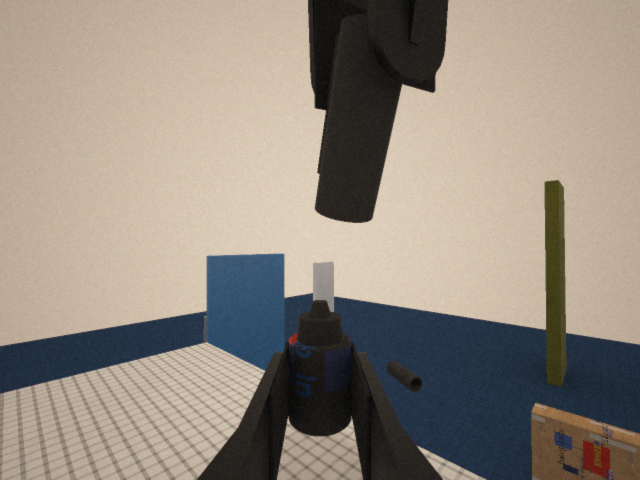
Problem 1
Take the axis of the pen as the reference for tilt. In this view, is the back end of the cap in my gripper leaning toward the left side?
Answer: No
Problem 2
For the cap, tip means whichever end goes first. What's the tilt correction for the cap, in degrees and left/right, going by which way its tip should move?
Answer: 9° right
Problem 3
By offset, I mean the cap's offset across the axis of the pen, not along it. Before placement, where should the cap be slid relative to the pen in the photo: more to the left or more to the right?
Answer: It should be slid more to the left.
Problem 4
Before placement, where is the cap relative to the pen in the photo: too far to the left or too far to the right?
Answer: It's too far to the right.
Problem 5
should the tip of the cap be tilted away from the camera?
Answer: no
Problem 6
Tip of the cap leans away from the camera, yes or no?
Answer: Yes
